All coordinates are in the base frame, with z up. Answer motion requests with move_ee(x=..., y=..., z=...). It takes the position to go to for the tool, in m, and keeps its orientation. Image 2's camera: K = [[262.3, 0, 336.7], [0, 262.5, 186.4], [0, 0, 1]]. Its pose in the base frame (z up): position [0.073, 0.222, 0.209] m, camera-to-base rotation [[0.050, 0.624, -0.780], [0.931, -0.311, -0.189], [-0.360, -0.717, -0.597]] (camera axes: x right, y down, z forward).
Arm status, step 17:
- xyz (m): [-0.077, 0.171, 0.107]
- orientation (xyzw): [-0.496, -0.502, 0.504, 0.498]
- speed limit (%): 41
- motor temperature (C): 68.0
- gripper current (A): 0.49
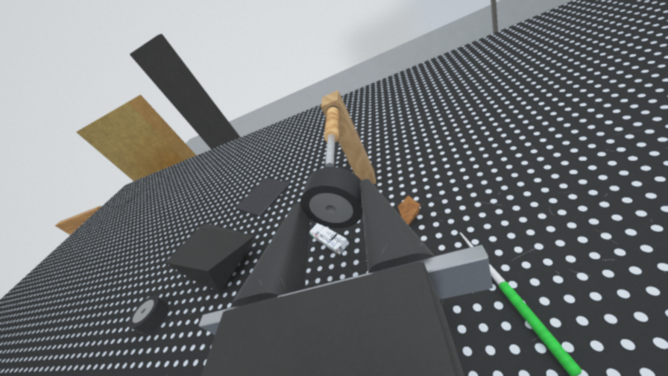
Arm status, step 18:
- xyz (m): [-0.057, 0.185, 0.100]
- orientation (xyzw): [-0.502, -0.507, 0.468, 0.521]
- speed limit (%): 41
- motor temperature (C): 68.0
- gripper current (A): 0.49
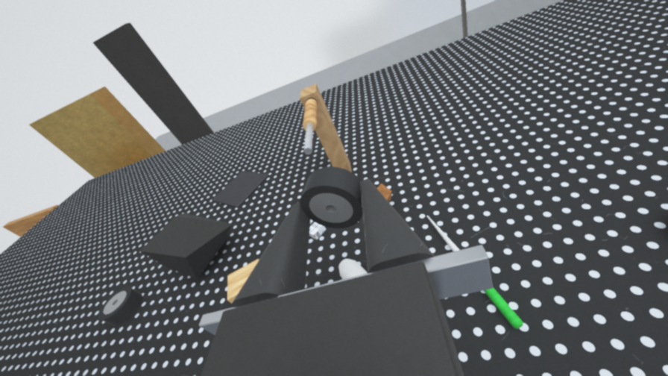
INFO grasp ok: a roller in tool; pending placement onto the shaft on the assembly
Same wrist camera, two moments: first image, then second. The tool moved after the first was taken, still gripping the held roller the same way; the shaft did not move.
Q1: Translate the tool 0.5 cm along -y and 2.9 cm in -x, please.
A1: move_ee(x=-0.086, y=0.180, z=0.100)

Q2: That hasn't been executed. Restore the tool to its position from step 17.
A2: move_ee(x=-0.077, y=0.171, z=0.107)

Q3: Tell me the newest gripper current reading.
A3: 0.49 A
